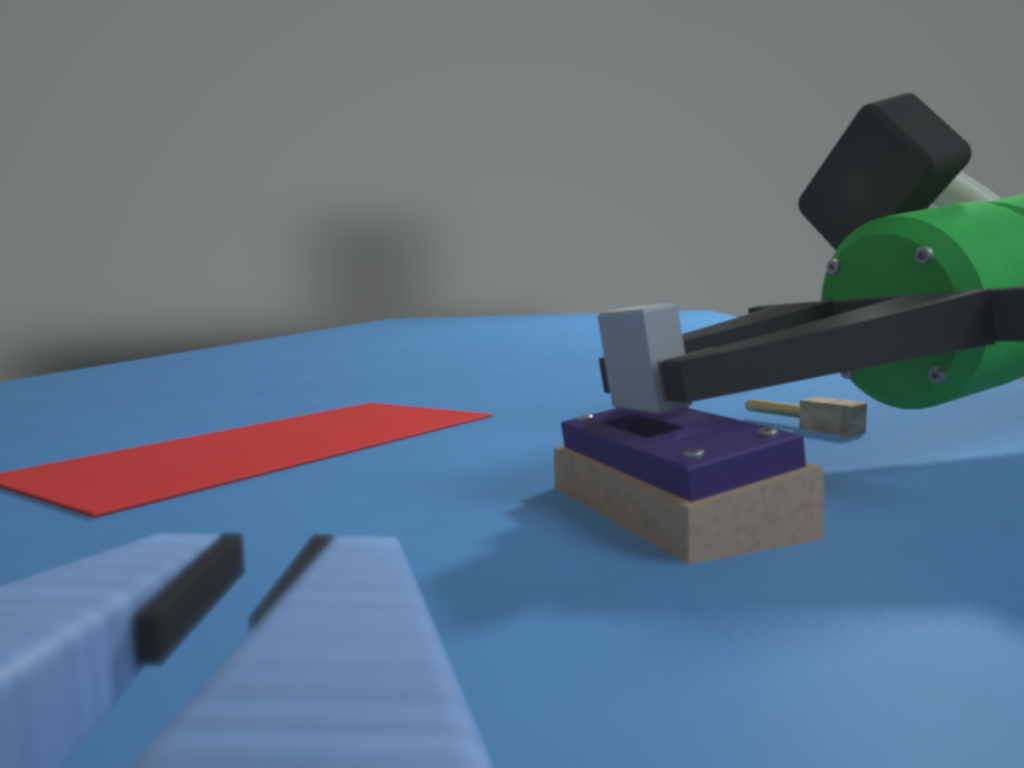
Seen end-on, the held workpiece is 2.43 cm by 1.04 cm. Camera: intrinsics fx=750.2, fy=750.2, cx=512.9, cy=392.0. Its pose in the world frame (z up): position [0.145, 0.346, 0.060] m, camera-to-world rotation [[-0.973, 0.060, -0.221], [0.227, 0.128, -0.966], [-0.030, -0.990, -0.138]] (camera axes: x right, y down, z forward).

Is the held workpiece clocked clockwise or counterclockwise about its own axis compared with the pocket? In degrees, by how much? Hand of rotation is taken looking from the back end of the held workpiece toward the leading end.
1 degree counterclockwise
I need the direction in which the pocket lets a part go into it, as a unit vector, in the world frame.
[-0.14, -0.02, -0.99]
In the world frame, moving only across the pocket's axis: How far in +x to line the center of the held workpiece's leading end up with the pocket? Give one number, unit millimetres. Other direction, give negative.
+3.7
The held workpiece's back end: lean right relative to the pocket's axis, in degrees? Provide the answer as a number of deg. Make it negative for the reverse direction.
-2
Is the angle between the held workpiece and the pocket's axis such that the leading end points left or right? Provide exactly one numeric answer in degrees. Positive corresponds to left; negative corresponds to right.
-2
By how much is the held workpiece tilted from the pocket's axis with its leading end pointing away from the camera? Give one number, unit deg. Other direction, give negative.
-3
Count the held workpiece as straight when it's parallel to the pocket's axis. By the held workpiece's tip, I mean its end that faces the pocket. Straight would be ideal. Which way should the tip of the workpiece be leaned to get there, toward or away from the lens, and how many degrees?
Away from the lens, 3°
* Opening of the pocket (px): x=640, y=425
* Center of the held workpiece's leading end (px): x=651, y=407
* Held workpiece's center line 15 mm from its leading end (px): x=642, y=353
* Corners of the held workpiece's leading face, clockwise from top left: x=617, y=408, x=642, y=401, x=688, y=407, x=660, y=414
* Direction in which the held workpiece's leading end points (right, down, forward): [0.18, 0.97, 0.13]
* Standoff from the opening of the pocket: 4.0 mm
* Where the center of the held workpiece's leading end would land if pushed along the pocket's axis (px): x=652, y=422
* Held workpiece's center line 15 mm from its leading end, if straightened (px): x=644, y=353
